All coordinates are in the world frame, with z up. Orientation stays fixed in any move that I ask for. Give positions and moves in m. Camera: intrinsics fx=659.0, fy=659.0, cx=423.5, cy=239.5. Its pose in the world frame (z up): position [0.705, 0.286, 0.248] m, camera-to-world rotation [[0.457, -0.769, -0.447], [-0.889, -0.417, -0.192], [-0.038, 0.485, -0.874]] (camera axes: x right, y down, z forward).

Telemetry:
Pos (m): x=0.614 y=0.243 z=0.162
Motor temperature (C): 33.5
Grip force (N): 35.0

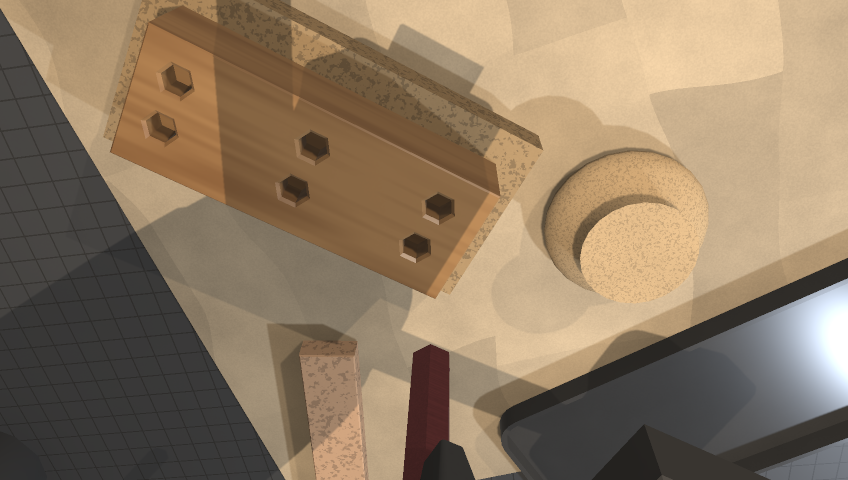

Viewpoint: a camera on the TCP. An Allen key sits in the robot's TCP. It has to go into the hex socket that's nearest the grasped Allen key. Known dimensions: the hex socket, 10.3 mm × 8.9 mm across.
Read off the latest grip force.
35.0 N
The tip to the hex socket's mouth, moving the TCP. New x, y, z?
x=0.614 y=0.243 z=0.082
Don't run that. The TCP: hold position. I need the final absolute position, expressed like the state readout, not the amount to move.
x=0.614 y=0.243 z=0.162
